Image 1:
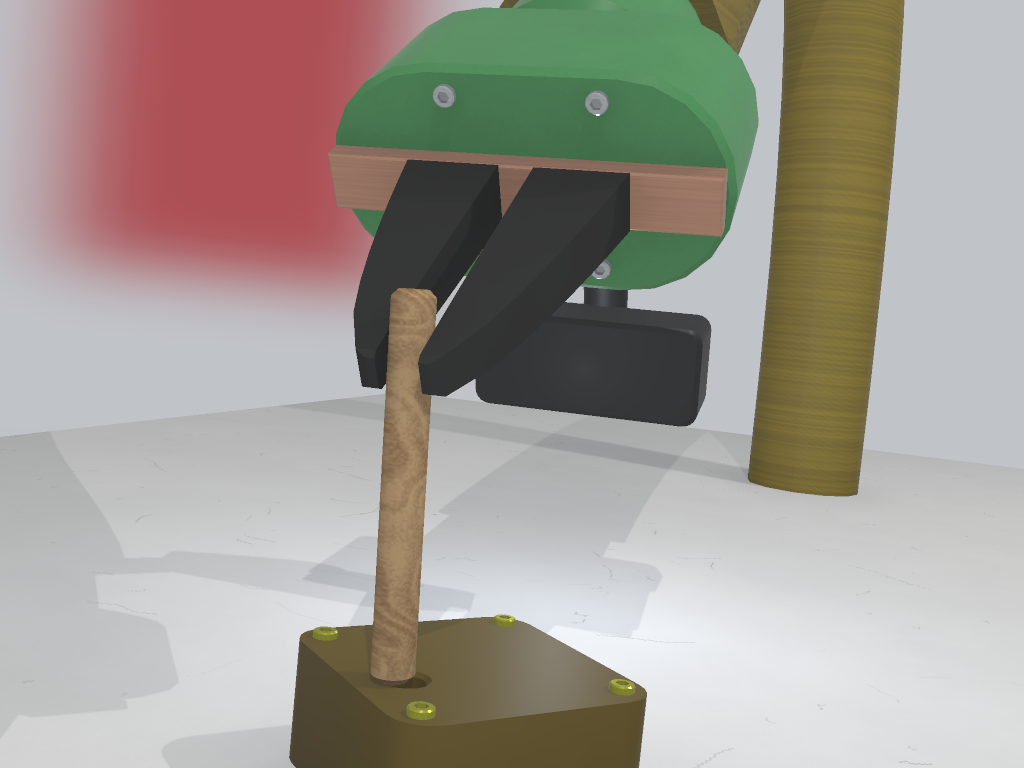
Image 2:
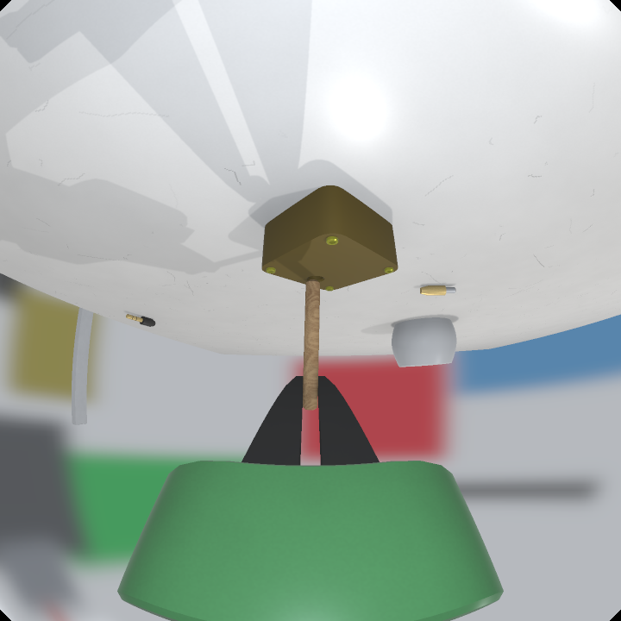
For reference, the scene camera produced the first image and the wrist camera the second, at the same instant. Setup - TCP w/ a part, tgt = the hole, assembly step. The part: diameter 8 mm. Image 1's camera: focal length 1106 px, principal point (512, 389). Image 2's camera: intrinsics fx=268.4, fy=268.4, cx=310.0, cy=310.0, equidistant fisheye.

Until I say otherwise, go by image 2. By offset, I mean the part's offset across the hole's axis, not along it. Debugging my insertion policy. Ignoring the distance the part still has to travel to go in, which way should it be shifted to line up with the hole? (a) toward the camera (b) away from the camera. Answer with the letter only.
a
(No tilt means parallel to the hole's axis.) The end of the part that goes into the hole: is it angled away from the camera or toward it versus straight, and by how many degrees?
Toward the camera, 2°
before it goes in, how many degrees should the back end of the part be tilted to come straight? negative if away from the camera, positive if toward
+2°
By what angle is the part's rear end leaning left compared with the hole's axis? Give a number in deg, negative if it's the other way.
1
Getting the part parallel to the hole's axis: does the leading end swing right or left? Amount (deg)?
1° left
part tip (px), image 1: (392, 679)
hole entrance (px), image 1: (404, 678)
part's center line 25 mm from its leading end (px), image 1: (400, 542)
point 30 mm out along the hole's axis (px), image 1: (419, 514)
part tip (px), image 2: (313, 281)
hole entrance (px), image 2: (315, 279)
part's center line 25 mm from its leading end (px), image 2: (311, 325)
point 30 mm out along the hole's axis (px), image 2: (315, 333)
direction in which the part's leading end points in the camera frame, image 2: [0.02, -0.98, 0.20]
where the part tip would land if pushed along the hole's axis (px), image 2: (313, 280)
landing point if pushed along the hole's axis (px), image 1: (392, 681)
